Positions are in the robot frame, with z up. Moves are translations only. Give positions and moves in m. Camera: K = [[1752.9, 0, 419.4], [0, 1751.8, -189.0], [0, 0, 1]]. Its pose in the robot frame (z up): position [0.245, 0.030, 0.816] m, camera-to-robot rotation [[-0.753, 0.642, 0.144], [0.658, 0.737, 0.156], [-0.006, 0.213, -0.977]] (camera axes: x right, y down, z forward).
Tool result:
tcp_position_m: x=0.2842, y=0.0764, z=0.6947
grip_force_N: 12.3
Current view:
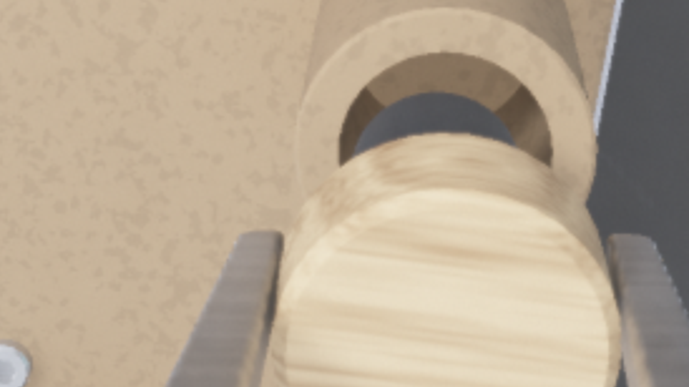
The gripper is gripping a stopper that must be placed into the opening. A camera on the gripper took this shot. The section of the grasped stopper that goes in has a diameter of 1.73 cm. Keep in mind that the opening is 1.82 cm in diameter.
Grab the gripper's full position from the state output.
x=0.2842, y=0.0764, z=0.6947
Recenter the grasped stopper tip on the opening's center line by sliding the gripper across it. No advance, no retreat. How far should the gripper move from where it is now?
x=-0.0014, y=-0.0004, z=0.0000
